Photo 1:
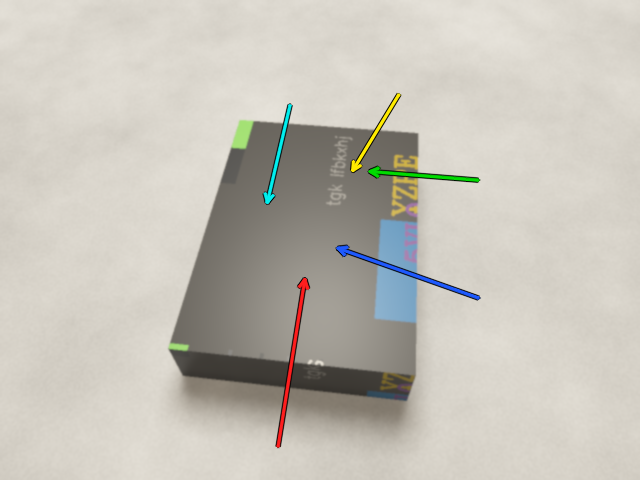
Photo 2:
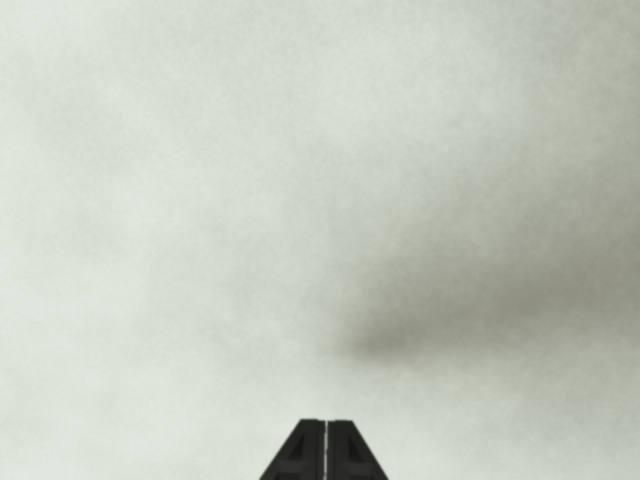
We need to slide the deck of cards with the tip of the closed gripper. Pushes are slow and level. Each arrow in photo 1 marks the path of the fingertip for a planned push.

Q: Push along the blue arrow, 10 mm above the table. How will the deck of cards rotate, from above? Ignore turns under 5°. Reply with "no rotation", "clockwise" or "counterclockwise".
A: no rotation
